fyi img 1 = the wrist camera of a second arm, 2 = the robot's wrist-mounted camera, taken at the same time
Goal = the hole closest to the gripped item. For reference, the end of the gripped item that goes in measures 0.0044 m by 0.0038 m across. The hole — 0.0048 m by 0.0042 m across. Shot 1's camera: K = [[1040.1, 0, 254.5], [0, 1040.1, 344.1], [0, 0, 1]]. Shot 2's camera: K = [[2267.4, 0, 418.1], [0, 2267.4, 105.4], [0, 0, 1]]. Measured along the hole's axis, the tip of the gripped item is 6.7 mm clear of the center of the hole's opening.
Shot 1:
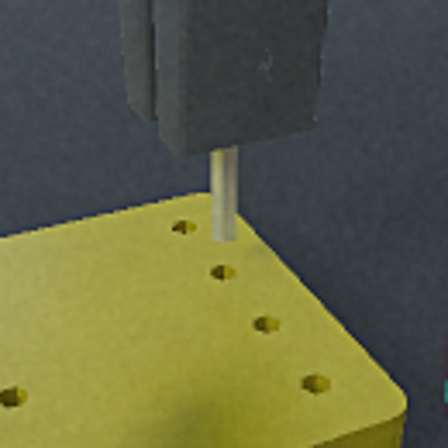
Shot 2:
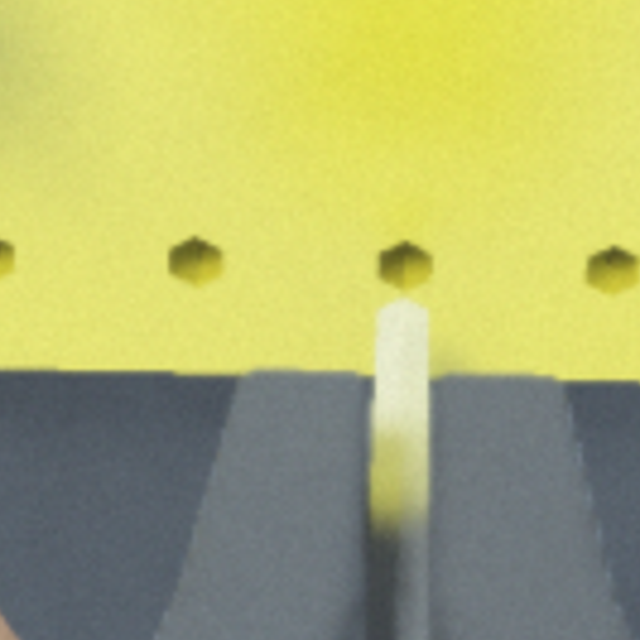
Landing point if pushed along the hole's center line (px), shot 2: (404, 268)
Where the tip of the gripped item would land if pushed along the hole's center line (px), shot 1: (224, 272)
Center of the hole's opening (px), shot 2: (404, 266)
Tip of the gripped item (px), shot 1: (224, 237)
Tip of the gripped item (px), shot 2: (403, 320)
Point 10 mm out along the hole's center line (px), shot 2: (403, 344)
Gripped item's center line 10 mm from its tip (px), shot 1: (224, 183)
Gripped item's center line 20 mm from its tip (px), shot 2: (399, 498)
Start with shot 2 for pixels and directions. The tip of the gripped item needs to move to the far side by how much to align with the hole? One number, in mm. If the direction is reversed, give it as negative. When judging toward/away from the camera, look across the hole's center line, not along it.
-0.2
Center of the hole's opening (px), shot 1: (223, 272)
